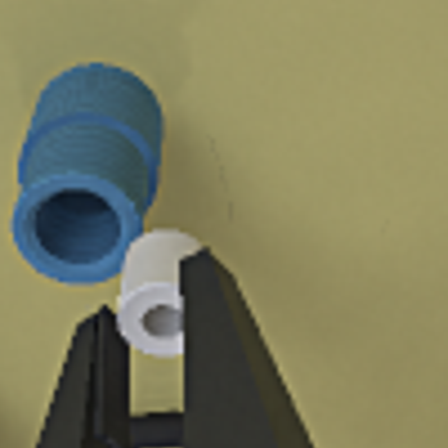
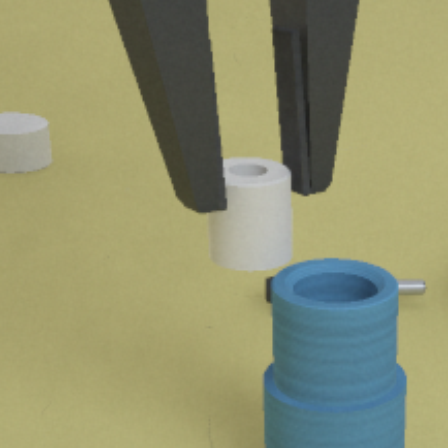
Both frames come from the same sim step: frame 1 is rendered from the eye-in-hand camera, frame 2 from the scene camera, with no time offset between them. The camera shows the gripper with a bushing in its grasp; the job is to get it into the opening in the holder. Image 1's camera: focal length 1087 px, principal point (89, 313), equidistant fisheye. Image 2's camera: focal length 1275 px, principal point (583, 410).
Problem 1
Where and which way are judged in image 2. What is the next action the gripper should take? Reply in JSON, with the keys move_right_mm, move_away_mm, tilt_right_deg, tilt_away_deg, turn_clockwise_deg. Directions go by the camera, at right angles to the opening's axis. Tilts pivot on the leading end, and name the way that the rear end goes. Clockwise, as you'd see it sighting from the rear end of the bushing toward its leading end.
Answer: {"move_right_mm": 15.2, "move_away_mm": -7.1, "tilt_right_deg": 0, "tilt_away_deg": 0, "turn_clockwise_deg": 0}
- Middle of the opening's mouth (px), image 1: (76, 232)
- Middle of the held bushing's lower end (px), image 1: (166, 266)
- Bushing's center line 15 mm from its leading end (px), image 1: (163, 317)
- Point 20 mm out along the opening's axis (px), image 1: (63, 298)
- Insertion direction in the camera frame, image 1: [0.10, -0.59, 0.80]
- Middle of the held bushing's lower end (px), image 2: (250, 254)
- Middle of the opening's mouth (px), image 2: (335, 281)
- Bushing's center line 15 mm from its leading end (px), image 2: (248, 177)
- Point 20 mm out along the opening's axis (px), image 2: (335, 178)
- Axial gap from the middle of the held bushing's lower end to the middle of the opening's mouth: 2.3 mm
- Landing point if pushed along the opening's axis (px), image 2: (251, 266)
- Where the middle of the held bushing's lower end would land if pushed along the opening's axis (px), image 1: (167, 259)
